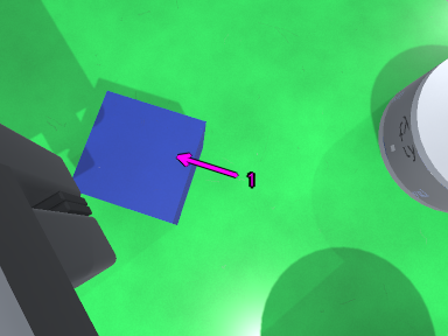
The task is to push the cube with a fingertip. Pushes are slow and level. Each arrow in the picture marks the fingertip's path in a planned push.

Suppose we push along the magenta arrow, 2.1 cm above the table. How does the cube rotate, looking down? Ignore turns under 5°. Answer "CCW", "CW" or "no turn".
CCW
